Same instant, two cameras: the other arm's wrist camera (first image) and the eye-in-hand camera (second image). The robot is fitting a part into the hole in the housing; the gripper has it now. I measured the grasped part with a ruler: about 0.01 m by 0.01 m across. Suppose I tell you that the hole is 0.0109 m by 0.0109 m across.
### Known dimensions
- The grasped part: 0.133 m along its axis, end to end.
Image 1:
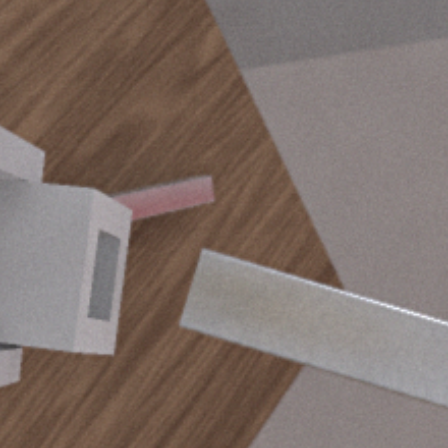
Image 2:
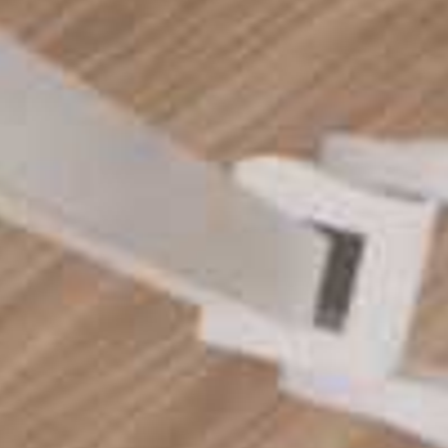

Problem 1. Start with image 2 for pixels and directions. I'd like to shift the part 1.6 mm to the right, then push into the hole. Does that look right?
Not yet. Swing the part's back end 5.2 degrees to the right and 11.3 degrees toward the bottom of the picture, pivoting on its tip. Roll it 2.3 degrees clockwise, as seen from its back end. Then make that move, and push it straight in.
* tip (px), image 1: (193, 287)
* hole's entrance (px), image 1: (104, 276)
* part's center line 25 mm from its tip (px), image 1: (386, 346)
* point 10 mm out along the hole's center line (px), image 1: (182, 285)
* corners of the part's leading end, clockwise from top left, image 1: (202, 247), (206, 250), (184, 324), (178, 326)
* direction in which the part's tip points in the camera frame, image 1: [-0.95, -0.29, 0.07]
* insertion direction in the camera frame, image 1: [-0.97, -0.12, 0.20]
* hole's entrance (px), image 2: (305, 272)
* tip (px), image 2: (272, 275)
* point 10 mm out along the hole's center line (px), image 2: (290, 278)
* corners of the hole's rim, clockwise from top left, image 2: (267, 209), (367, 234), (343, 335), (243, 309)
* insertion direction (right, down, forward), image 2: [0.22, 0.00, 0.98]
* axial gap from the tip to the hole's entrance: 11.1 mm
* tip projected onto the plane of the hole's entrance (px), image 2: (290, 268)
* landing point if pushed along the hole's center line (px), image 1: (108, 277)
